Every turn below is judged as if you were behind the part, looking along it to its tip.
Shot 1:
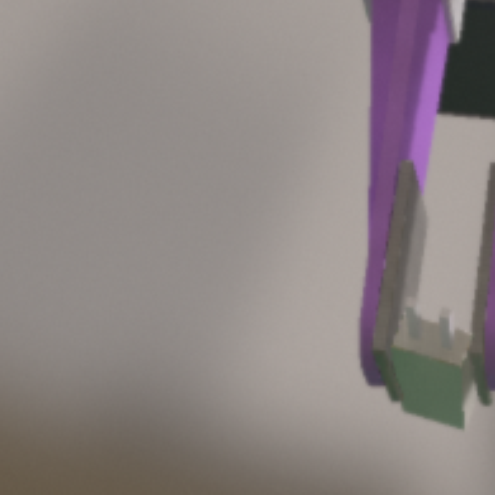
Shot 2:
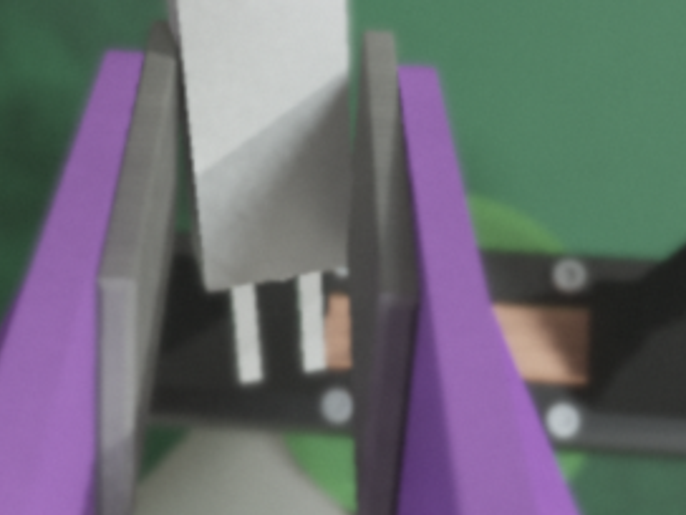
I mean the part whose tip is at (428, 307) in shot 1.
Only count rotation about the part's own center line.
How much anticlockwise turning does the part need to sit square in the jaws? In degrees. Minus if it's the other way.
-13.4
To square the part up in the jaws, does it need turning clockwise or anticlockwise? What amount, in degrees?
13.4° clockwise
